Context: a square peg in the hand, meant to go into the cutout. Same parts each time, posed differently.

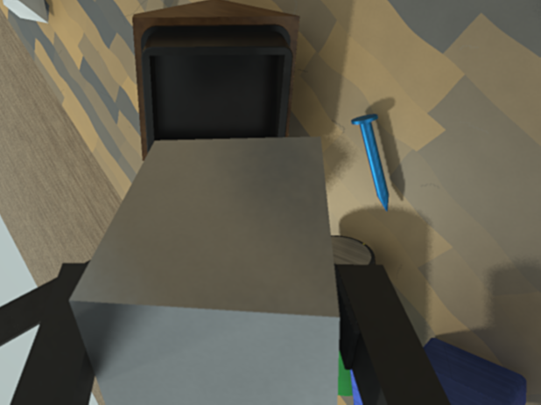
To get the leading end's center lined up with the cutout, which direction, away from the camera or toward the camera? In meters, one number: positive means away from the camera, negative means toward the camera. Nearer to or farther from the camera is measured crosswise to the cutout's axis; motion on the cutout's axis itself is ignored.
-0.0013
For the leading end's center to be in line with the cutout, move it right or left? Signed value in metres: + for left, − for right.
0.0045
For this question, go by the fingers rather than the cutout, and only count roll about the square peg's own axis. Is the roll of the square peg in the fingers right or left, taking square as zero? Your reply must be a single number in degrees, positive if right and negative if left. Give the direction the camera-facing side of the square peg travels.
-7
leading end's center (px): (241,206)
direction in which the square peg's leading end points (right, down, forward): [0.20, -0.48, 0.86]
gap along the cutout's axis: 0.0484 m

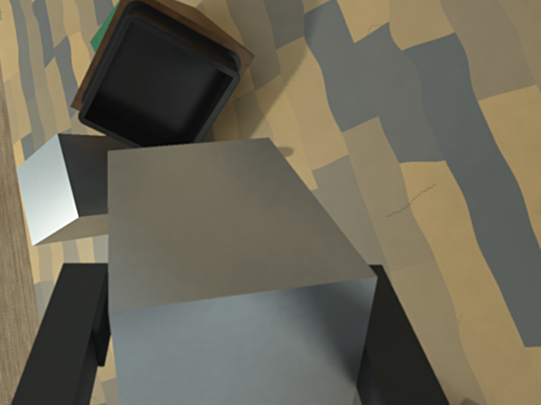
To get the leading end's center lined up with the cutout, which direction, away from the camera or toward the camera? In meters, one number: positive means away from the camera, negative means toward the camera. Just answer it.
-0.0007
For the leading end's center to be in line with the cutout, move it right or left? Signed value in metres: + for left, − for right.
0.0130
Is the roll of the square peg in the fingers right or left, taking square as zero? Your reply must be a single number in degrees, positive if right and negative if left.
0
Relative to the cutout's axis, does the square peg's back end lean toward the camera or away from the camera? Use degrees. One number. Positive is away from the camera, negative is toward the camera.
-3
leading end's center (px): (191,212)
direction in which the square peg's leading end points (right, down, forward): [-0.16, -0.41, 0.90]
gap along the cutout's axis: 0.0702 m

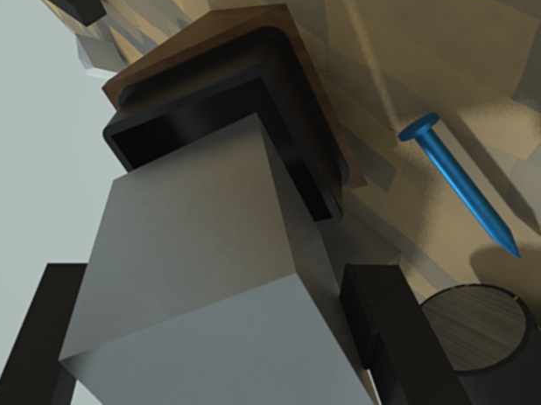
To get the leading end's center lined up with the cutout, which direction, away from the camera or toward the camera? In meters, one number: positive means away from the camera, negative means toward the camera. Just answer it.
-0.0029
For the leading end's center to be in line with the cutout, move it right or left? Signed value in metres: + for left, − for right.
0.0017
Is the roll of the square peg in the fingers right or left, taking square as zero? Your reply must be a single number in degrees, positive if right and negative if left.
-28
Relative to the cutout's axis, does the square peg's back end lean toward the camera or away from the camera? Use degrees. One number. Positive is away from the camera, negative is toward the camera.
-8
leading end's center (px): (218,206)
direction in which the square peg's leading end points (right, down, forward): [0.03, -0.47, 0.88]
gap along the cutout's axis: 0.0075 m

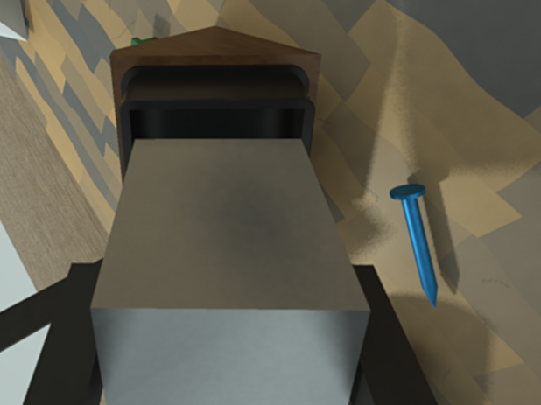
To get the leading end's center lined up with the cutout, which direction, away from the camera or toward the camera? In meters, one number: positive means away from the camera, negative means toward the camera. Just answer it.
0.0000
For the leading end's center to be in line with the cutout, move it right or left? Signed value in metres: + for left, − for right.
0.0000
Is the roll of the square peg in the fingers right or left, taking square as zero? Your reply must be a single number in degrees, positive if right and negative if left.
0
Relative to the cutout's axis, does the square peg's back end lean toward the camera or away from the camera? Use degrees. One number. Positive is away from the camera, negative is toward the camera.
0
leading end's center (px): (216,206)
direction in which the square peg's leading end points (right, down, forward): [0.03, -0.47, 0.88]
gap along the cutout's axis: 0.0102 m

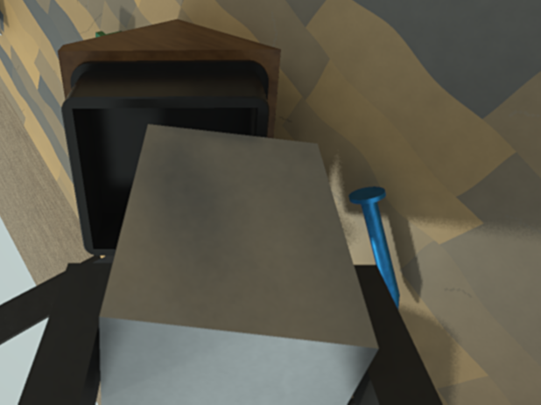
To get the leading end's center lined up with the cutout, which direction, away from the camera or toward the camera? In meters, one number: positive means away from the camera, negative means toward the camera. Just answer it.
-0.0002
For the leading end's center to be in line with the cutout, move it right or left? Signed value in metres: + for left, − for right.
0.0129
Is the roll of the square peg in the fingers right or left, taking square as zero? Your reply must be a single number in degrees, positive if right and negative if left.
6
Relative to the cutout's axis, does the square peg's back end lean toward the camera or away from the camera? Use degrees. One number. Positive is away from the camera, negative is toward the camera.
5
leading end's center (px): (221,198)
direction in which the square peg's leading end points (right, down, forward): [0.06, -0.56, 0.83]
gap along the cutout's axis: 0.0045 m

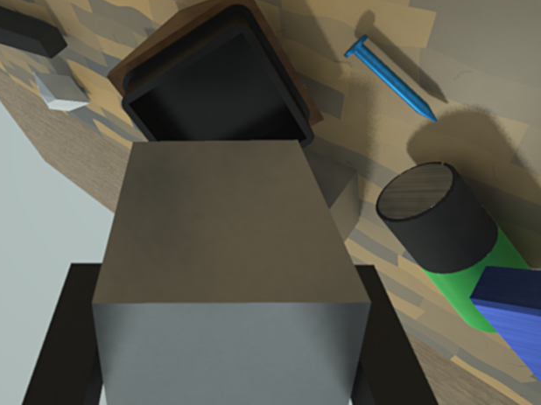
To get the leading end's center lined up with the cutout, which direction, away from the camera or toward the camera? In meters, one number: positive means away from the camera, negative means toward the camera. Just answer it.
-0.0019
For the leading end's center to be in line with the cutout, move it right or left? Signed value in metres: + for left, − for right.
-0.0027
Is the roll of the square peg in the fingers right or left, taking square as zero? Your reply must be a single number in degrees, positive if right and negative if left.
0
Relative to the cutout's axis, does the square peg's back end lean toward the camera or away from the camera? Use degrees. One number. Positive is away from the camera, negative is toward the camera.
-2
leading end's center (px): (214,208)
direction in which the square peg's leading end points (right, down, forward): [0.01, -0.45, 0.89]
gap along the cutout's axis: 0.0439 m

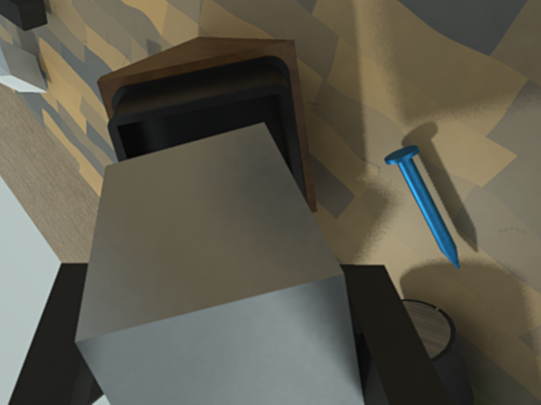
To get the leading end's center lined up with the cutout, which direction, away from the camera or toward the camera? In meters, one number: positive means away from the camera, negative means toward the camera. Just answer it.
0.0001
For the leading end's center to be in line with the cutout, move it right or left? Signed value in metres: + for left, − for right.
-0.0024
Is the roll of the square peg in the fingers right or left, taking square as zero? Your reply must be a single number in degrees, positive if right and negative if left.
-14
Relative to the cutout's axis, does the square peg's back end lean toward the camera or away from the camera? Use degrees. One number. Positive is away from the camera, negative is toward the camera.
2
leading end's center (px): (204,209)
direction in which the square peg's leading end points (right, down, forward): [-0.07, -0.45, 0.89]
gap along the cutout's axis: 0.0133 m

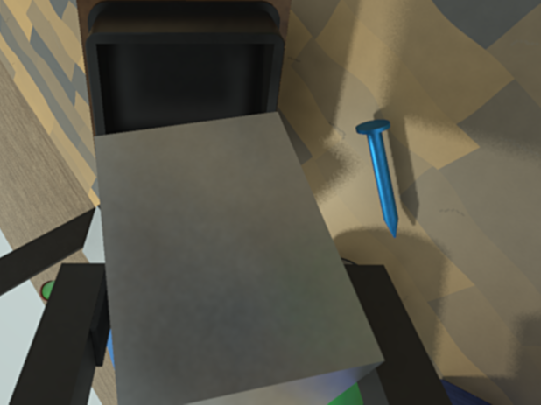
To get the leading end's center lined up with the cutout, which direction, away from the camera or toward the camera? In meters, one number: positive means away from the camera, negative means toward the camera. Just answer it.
-0.0031
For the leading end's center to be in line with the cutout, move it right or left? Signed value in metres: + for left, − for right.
-0.0001
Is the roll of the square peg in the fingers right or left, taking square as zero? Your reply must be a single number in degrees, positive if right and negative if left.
2
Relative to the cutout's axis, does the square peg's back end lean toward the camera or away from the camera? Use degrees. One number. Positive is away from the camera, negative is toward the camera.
18
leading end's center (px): (186,177)
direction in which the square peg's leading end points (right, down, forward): [-0.19, -0.76, 0.62]
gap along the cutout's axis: 0.0198 m
